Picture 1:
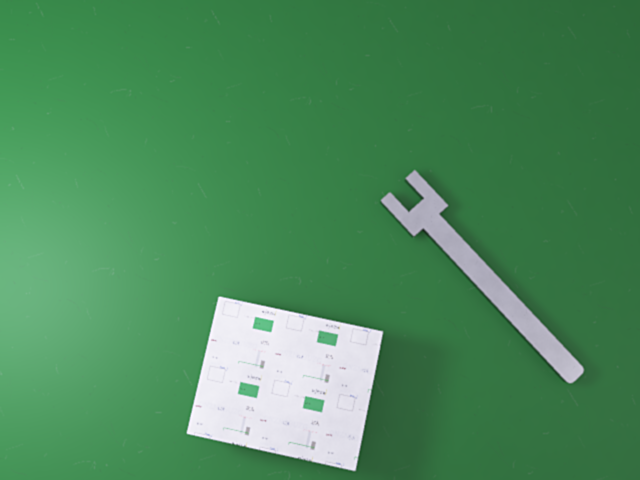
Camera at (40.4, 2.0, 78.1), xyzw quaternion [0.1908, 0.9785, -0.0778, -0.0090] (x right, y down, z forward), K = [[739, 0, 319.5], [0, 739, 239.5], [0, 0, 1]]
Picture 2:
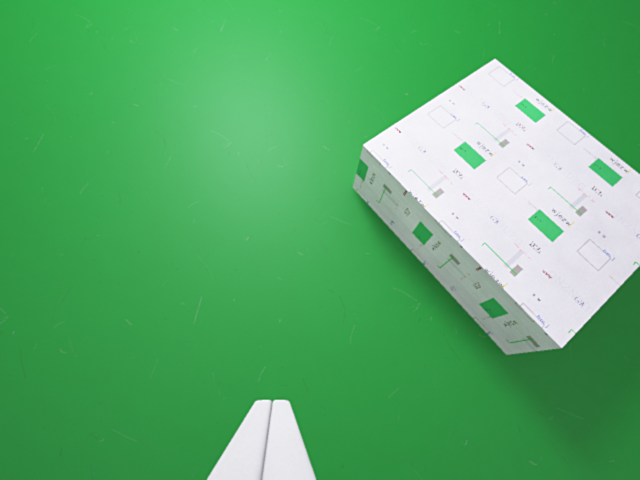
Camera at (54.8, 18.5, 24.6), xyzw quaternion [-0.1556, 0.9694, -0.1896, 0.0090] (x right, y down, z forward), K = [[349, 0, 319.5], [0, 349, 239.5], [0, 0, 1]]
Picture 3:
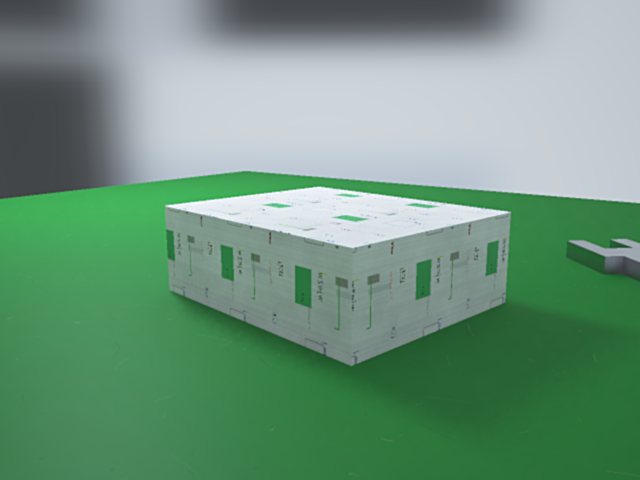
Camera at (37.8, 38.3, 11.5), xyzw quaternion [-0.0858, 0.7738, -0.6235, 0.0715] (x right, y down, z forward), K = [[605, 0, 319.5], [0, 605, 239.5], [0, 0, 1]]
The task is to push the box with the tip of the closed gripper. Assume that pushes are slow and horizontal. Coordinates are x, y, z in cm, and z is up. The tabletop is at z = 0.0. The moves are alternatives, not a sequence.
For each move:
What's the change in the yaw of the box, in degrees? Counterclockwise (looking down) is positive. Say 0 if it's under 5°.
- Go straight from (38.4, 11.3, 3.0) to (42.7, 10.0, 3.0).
-9
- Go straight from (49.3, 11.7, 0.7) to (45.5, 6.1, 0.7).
8
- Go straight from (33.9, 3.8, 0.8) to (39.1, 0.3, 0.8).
15
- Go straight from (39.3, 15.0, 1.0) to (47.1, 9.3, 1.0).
-21
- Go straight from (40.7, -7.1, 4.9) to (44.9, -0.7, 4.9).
7
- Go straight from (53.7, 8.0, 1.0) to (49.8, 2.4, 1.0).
-14
